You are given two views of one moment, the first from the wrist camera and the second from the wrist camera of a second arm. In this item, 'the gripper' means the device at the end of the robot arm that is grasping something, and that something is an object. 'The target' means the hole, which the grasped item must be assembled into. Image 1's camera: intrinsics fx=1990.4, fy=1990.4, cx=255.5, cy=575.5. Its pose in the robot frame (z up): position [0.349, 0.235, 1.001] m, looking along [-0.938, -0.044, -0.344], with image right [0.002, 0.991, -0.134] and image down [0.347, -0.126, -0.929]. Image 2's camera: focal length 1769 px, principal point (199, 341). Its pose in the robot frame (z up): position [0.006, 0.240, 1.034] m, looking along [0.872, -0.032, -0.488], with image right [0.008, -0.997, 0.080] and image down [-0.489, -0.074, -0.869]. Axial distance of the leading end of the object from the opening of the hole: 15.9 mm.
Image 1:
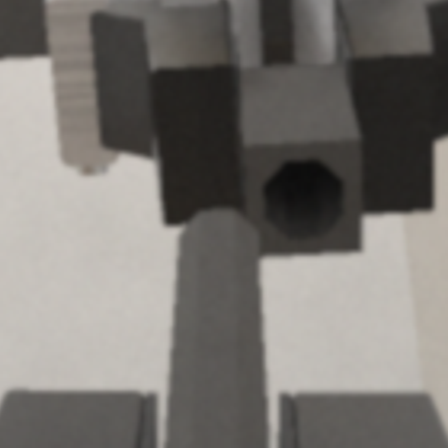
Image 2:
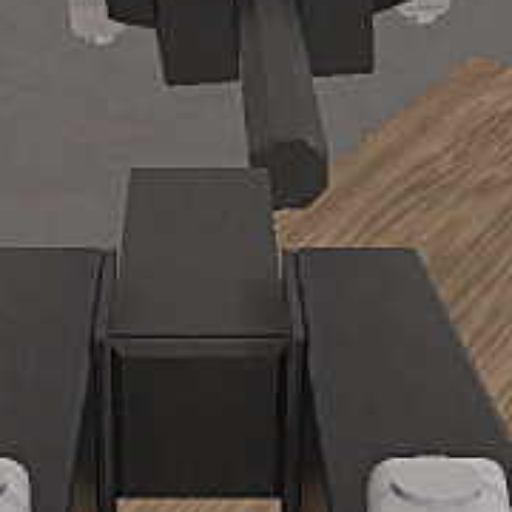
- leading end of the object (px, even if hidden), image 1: (219, 247)
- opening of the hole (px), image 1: (304, 199)
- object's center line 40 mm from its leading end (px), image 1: (218, 398)
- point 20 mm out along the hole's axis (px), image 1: (312, 257)
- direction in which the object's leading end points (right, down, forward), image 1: [-0.02, -0.44, 0.90]
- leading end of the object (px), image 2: (289, 173)
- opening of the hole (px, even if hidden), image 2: (199, 232)
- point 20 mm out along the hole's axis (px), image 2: (199, 162)
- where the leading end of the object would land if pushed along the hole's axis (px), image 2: (298, 231)
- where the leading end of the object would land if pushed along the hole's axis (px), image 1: (219, 202)
